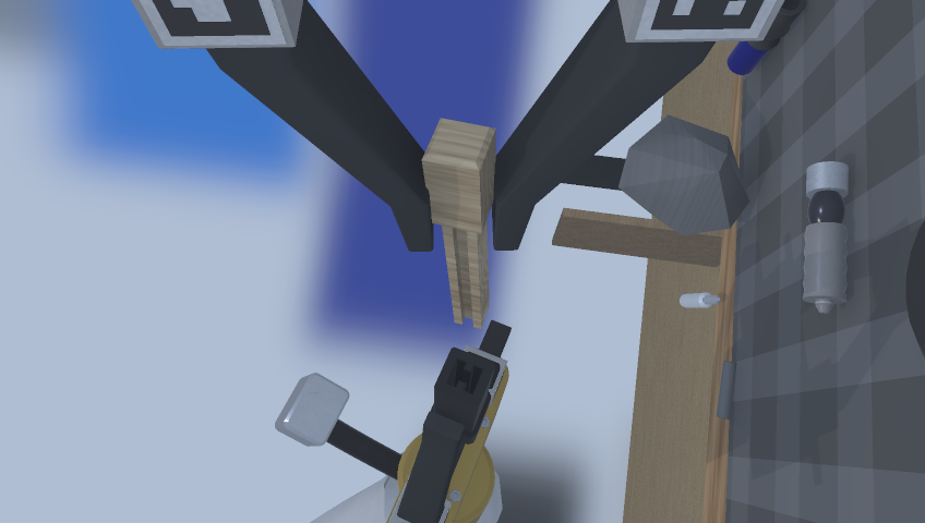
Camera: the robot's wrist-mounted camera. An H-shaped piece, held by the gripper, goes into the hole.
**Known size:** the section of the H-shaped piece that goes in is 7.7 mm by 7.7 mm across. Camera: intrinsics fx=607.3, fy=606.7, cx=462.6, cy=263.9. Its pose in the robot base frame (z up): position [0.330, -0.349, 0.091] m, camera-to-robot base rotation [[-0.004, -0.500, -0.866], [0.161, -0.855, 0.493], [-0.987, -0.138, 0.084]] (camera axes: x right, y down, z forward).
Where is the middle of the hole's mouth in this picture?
(465, 375)

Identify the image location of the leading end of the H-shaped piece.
(472, 313)

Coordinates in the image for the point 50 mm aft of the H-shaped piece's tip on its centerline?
(463, 202)

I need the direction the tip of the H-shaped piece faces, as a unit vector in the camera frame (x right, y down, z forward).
[0.05, 0.53, 0.85]

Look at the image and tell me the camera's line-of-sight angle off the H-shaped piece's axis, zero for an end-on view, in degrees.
27.1 degrees

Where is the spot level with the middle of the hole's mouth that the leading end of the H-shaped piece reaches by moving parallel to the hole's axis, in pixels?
(467, 343)

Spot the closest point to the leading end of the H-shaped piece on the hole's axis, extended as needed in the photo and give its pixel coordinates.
(469, 349)

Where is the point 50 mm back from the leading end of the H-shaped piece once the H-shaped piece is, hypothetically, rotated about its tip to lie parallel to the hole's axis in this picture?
(487, 210)

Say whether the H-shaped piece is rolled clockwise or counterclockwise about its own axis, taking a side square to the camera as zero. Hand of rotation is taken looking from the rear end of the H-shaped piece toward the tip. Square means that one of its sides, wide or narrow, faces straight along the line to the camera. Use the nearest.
Clockwise

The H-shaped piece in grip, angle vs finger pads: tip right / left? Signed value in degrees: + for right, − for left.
+2.2

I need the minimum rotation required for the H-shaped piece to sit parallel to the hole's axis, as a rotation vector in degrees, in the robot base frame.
[0, 6, -1]

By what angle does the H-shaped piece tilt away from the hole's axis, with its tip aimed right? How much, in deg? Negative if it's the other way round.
+5.8

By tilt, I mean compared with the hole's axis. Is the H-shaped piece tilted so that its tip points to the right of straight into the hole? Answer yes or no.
yes

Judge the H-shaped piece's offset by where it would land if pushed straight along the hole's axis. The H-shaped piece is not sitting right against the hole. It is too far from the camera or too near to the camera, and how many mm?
Too far from the camera, by 10.5 mm.

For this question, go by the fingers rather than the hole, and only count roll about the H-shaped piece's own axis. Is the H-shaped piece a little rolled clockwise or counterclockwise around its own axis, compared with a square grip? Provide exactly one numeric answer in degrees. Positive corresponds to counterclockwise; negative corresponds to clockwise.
-17.8

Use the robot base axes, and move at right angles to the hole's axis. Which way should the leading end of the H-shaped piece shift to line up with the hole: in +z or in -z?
-z

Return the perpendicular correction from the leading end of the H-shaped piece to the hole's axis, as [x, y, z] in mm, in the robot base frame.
[-0.1, -10.5, -0.9]

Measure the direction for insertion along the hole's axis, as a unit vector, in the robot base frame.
[-1.00, 0.00, 0.05]

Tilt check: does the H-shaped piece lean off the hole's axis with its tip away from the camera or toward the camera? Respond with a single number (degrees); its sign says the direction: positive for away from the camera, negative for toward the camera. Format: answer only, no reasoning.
-1.4

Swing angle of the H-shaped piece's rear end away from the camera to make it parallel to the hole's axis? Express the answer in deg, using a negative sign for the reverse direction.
-1.4
